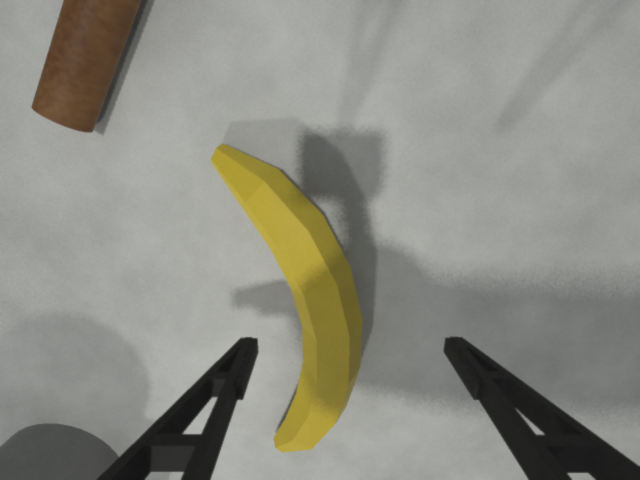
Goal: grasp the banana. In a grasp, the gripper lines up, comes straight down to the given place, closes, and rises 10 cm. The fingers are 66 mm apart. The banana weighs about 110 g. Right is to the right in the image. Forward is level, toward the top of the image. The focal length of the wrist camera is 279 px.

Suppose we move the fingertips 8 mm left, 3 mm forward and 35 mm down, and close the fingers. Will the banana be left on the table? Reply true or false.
true

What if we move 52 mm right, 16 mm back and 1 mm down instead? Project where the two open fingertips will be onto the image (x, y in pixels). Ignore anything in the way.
[400, 378] and [577, 378]

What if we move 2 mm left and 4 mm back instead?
[255, 354] and [438, 354]

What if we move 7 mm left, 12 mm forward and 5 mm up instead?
[232, 321] and [433, 320]

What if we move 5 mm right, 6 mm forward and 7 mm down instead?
[274, 318] and [451, 318]
